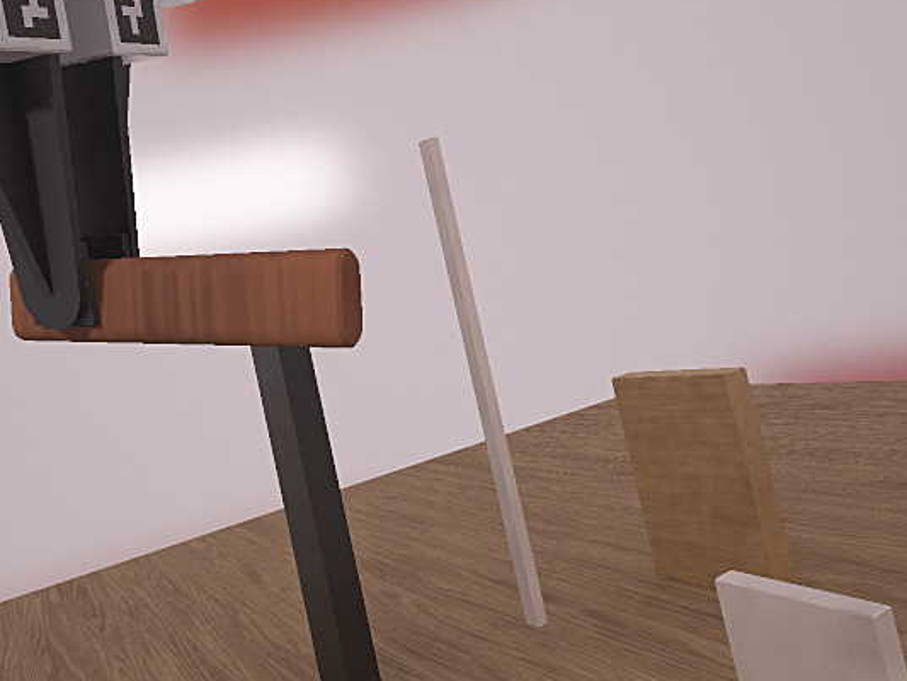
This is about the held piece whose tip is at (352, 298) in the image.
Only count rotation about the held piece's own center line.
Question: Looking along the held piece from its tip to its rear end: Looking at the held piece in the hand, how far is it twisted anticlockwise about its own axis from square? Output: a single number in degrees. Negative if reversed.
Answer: -9
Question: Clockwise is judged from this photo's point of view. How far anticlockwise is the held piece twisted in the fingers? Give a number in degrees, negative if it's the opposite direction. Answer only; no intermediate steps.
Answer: -9
